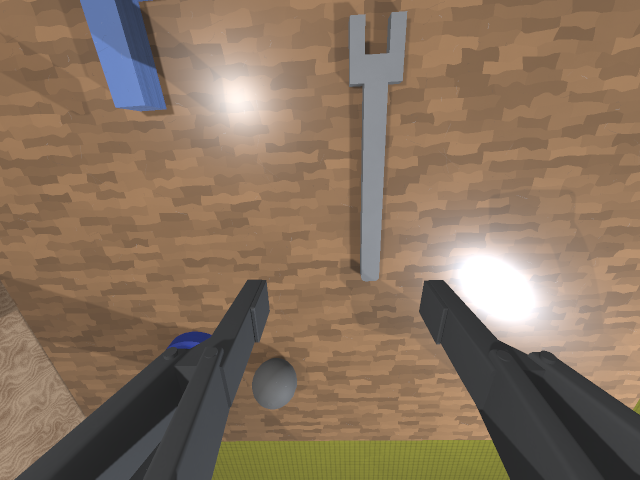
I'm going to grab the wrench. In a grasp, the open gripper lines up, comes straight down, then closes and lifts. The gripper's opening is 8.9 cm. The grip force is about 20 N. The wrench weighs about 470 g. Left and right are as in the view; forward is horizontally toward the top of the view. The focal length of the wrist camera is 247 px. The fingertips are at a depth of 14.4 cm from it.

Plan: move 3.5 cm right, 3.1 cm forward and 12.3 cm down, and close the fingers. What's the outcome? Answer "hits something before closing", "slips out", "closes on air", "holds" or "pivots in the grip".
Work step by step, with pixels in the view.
Open fingertips: [327, 197] and [417, 197]
Their height above the table: 0.6 cm
Way in: clear.
The fingers overlap it by 0.6 cm from their tips.
Width at the pads: 1.9 cm
Once gripped, the pads press on it head-on.
Weight: about 470 g
Center of mass: [372, 160], 3.5 cm horizontally from the middle of where it's gripped
The pads can hold that.
Answer: holds

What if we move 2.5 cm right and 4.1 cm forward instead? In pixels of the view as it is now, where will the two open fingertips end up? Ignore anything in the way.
[309, 231] and [482, 230]

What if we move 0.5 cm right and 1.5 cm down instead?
[280, 281] and [419, 282]
